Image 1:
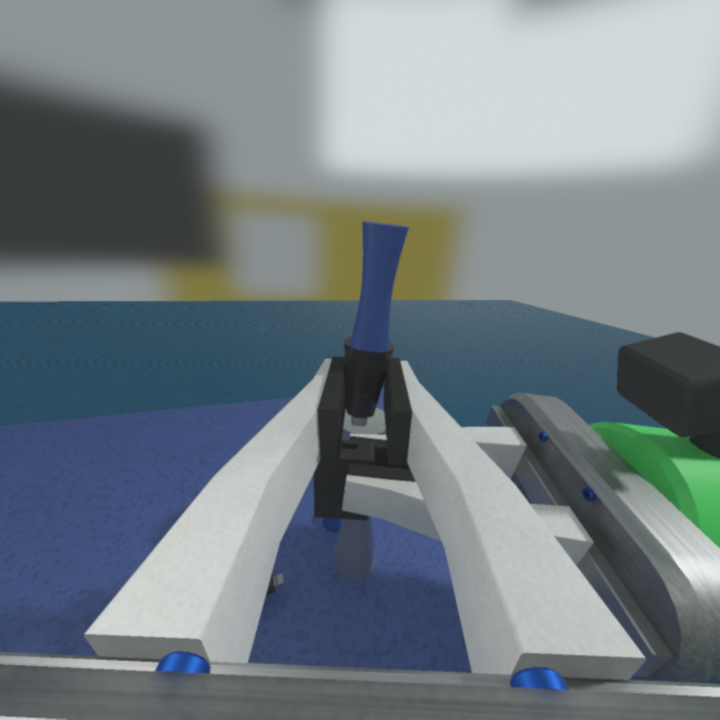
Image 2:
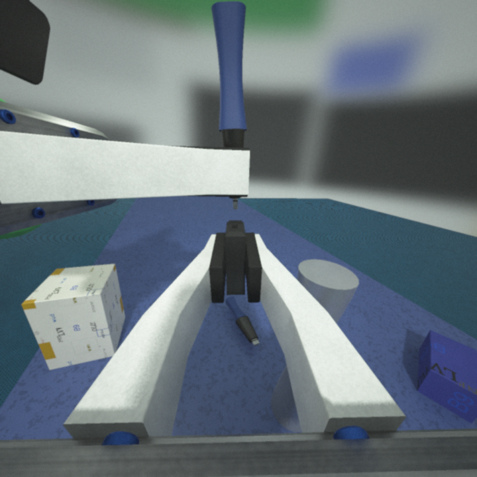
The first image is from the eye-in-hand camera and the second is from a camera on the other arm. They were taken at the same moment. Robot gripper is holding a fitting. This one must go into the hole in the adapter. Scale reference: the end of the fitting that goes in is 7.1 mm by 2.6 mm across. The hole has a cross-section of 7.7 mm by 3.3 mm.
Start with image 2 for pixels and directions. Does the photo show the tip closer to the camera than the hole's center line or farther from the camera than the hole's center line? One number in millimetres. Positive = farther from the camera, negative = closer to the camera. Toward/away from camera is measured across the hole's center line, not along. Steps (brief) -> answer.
Image 2: tip at [235, 207], hole at [234, 226]
Image 1: tip at [358, 424], hole at [349, 446]
Let g be the gap along the axis, d the offset away from image 2's camera, and s the offset to the right in image 2
s ≈ 0.5 mm
In image 2 it looks 10.5 mm out along the axis: 0.95 g + 0.32 d = 10.5
In image 1 it looks 3.2 mm across the axis (right is positive): -1.0 d + 0.02 s = 3.2
Solving: g = 12.1 mm, d = -3.2 mm
So: -3.2

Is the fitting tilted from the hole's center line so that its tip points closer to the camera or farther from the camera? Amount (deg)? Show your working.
If it were straight, the fitting would be seen about 77° from end-on
It's seen about 74° from end-on
Its back end leans 77 - 74 = 3° closer to the camera, so its tip points farther from the camera
So: Farther, 3°

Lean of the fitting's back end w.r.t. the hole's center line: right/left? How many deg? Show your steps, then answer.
Tip at [235, 207]
50 mm back along its center line: [231, 100]
If it were straight, that would be at [234, 102]
The difference has a component of 2.8 px left
At about 2.17 px/mm, that's 2.8 / 2.17 = 1.3 mm
Its back end leans asin(1.3 / 50) = 1° that way, so its tip points right
So: Left, 1°

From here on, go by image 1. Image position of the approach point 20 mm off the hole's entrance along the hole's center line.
[351, 409]

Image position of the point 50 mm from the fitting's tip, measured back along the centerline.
[373, 312]

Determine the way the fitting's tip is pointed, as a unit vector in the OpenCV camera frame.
[-0.11, 0.88, 0.46]

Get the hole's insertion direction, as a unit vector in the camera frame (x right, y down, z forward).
[-0.06, 0.90, 0.44]

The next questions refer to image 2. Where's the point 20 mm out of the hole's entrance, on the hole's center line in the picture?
[234, 192]

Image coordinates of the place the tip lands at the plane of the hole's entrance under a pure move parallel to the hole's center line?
[235, 228]

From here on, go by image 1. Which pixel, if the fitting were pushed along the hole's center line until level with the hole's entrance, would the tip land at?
[357, 446]

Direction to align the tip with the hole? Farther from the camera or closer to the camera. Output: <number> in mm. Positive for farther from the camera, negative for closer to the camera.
-0.5

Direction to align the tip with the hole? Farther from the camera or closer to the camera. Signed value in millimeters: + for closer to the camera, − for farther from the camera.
0.5
